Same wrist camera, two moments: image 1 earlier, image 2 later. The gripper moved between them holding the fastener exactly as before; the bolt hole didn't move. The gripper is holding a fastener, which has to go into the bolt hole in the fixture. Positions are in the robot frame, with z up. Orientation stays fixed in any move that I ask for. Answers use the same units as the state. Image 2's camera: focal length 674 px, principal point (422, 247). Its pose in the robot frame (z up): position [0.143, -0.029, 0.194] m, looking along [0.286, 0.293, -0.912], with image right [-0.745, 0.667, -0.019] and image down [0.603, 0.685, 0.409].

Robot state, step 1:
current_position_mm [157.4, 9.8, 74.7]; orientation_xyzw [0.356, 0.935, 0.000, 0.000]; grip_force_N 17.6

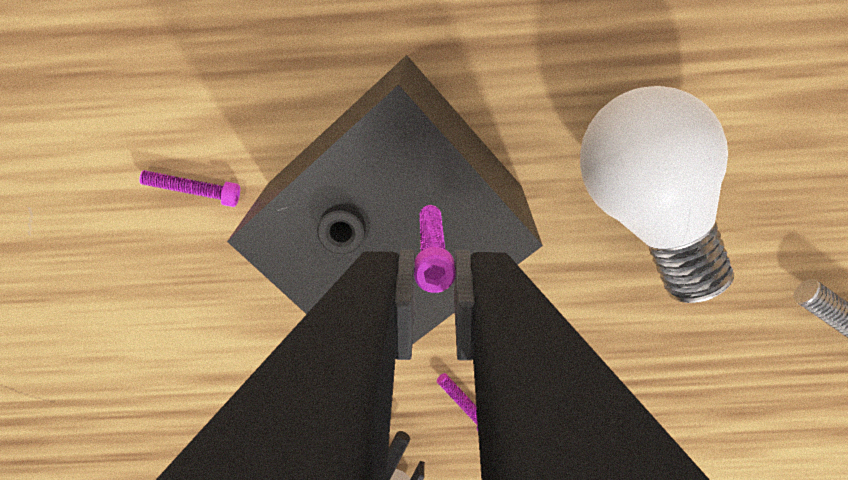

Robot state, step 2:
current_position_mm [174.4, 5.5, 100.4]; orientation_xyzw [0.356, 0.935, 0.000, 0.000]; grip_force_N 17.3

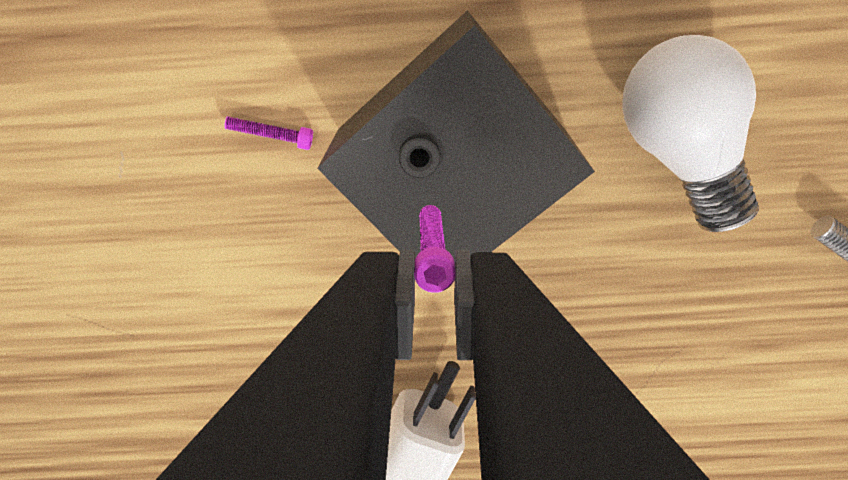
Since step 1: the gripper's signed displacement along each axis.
[17.0, -4.3, 25.7]
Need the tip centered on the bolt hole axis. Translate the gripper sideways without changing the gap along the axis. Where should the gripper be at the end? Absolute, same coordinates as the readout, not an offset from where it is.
[177.2, 4.4, 100.4]
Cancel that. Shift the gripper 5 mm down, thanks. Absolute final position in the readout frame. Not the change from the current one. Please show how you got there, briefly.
Now at [174.4, 5.5, 100.4]
Move by [0.0, 0.0, -5.0]
x: 174.4 + 0.0 = 174.4
y: 5.5 + 0.0 = 5.5
z: 100.4 - 5.0 = 95.4
Answer: [174.4, 5.5, 95.4]
